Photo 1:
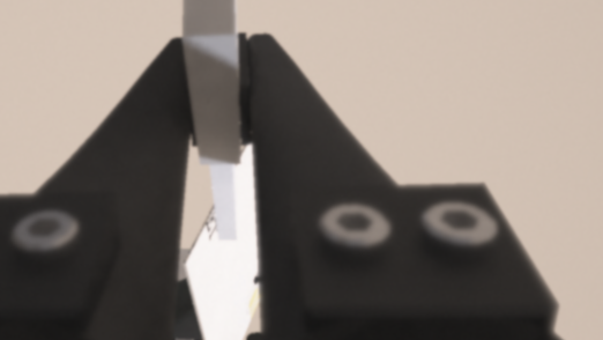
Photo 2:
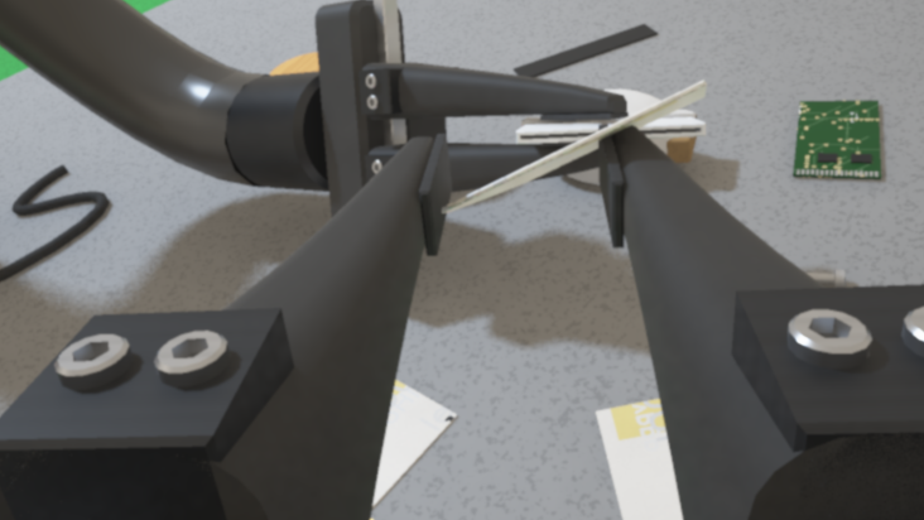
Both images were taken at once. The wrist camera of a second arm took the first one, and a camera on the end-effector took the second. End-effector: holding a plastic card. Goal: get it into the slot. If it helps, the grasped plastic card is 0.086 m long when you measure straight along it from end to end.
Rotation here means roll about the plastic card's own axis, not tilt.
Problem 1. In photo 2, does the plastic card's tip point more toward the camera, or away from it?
away
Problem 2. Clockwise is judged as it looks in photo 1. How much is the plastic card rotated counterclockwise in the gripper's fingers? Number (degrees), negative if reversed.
-23.0
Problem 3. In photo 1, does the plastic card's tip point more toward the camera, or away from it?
toward
